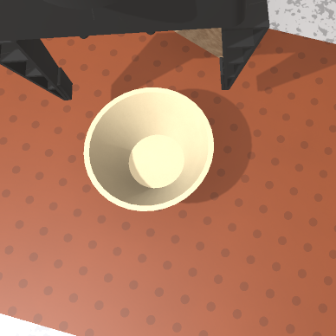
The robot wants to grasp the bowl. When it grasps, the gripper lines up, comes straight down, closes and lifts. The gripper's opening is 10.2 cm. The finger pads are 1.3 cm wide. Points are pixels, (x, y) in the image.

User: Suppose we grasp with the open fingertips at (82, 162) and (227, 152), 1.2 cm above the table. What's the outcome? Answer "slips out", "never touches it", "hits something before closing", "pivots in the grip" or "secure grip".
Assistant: secure grip
